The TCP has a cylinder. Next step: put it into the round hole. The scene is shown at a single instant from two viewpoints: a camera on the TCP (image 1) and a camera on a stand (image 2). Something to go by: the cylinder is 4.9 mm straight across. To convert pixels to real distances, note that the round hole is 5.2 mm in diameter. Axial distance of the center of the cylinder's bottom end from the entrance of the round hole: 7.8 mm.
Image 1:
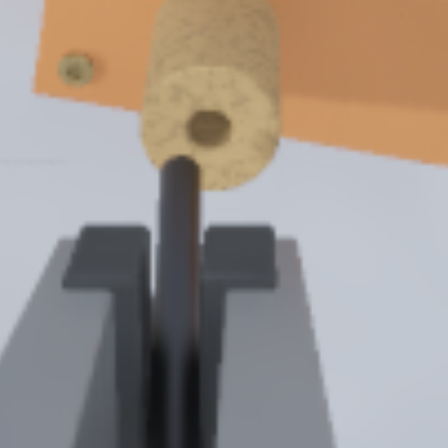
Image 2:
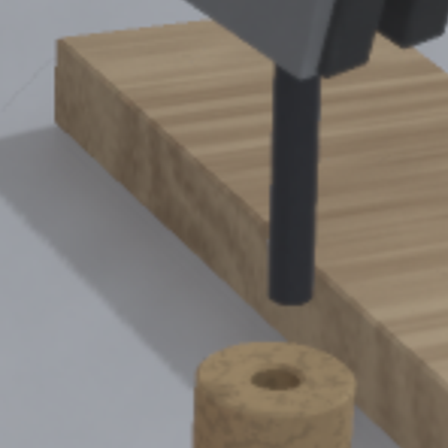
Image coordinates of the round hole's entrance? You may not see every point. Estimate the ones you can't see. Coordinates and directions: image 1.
(210, 131)
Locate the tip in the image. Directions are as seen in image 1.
(181, 172)
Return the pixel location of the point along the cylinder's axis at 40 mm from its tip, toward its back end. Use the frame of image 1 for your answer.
(175, 385)
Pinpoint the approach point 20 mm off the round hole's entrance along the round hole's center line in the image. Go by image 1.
(204, 218)
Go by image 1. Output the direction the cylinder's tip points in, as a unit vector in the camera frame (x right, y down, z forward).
[-0.03, -0.51, 0.86]
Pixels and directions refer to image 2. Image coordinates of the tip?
(290, 296)
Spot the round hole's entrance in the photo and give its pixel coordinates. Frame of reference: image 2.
(275, 376)
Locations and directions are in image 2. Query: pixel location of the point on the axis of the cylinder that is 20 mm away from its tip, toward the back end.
(296, 121)
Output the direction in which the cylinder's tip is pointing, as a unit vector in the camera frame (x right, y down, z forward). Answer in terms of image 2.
[-0.07, 0.86, 0.51]
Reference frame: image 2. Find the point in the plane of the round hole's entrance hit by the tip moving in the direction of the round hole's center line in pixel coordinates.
(286, 363)
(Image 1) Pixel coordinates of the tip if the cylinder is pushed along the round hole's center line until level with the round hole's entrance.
(184, 141)
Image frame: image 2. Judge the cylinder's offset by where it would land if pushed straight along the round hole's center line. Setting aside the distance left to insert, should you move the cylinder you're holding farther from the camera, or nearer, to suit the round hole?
Nearer
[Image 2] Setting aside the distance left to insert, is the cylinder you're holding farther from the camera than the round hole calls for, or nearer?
Farther
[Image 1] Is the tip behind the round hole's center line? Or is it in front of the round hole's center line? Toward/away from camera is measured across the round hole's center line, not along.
Behind
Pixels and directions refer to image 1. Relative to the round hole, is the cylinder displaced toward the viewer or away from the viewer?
Away from the viewer
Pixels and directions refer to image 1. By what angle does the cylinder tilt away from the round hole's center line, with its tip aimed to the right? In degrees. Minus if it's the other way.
-2
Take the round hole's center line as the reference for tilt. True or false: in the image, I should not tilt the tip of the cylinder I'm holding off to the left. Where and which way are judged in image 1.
True
